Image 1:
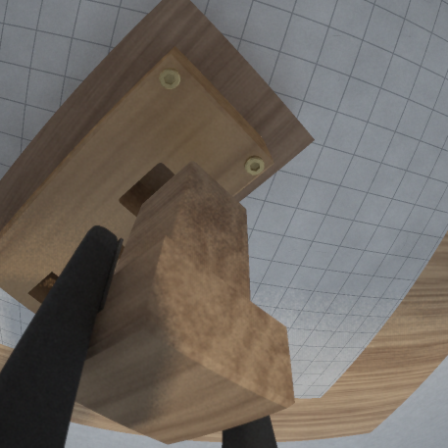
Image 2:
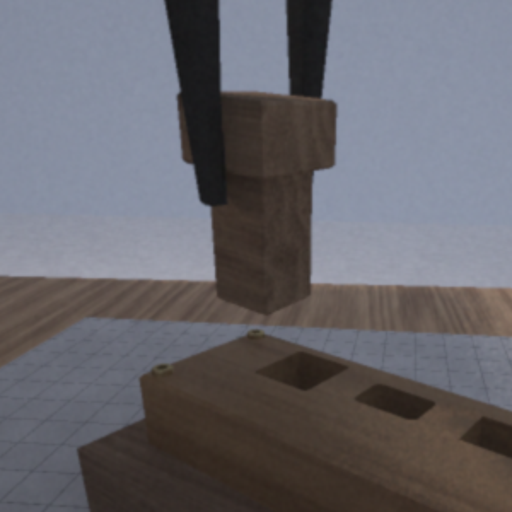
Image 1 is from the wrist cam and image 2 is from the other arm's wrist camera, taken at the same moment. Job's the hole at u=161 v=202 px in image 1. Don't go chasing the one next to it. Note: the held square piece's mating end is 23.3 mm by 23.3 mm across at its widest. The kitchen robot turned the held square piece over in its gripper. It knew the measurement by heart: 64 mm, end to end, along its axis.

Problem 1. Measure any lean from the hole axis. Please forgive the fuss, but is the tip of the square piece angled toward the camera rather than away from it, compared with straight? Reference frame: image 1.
Yes
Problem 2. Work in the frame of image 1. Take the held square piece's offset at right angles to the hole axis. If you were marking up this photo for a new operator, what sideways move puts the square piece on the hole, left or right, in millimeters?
Left, 10.9 mm
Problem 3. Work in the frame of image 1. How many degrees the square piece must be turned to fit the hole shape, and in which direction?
2° clockwise
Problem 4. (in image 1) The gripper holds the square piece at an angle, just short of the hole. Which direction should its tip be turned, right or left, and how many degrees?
Left, 5 degrees
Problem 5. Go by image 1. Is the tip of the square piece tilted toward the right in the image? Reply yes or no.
yes
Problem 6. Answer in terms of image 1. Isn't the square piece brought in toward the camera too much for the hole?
Yes
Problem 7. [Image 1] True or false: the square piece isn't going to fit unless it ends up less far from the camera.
False
